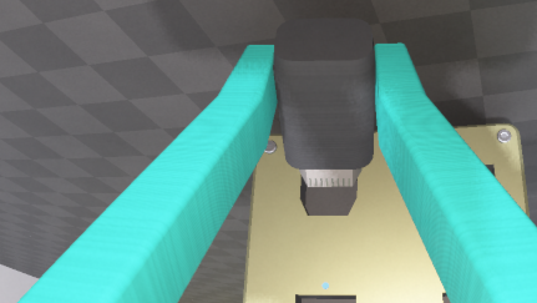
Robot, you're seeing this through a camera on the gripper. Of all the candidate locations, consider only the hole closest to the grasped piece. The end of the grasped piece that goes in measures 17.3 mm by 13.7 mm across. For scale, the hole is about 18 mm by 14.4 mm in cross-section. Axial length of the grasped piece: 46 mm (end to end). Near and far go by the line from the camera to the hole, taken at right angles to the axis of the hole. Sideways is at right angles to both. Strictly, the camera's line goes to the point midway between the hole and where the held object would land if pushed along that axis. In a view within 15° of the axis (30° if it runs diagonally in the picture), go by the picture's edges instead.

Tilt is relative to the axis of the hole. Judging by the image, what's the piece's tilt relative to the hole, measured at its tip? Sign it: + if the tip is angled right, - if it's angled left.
-13°
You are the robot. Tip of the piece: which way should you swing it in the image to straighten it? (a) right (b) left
a
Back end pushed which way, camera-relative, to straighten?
Toward the camera.
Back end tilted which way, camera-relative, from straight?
Away from the camera.
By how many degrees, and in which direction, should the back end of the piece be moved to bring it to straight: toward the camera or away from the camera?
13°, toward the camera
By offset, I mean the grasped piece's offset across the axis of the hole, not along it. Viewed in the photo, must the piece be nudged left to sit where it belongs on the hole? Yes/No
Yes
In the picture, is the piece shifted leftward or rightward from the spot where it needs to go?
It's shifted rightward.
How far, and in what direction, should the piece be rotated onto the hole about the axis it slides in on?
2 degrees clockwise
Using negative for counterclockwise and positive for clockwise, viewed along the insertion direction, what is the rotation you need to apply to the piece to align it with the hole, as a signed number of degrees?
+2°
